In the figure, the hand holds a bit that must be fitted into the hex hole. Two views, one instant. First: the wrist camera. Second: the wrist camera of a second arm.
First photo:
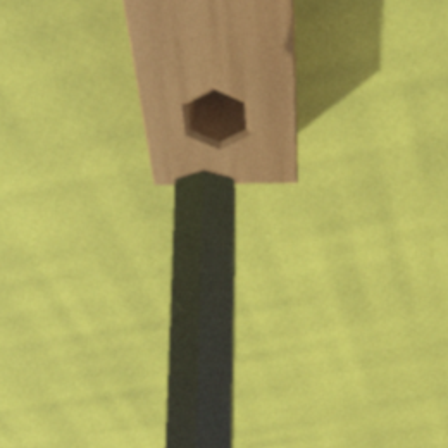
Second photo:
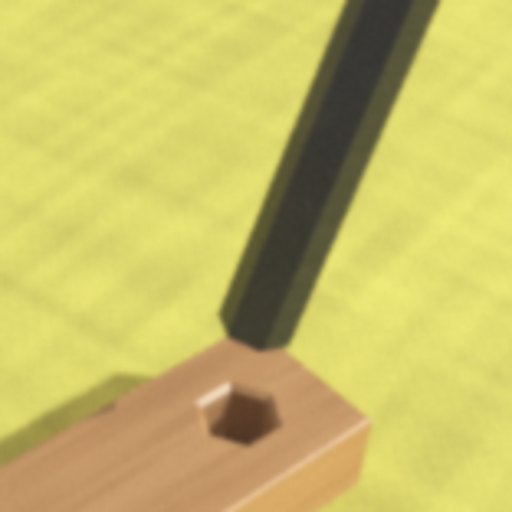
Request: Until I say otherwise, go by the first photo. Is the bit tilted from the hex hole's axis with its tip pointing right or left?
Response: Left

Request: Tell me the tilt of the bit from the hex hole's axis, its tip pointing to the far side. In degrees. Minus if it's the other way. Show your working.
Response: If it were straight, the bit would be seen about 41° from end-on
It's seen about 62° from end-on
Its tail end leans 62 - 41 = 21° to the far side, so its tip points to the near side
Answer: -21

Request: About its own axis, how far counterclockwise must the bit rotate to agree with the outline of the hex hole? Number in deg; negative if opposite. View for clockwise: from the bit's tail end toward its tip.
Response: 1
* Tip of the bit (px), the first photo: (206, 183)
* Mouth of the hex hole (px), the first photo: (217, 119)
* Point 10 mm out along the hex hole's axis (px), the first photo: (213, 162)
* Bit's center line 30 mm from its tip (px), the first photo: (201, 393)
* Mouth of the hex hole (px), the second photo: (239, 413)
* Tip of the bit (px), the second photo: (251, 334)
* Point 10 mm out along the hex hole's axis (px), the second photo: (244, 357)
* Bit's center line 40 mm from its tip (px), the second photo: (380, 29)
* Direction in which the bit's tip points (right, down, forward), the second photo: [-0.34, 0.76, 0.55]
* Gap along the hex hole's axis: 14.6 mm
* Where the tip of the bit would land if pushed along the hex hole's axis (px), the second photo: (242, 417)
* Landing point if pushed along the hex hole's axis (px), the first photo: (211, 119)
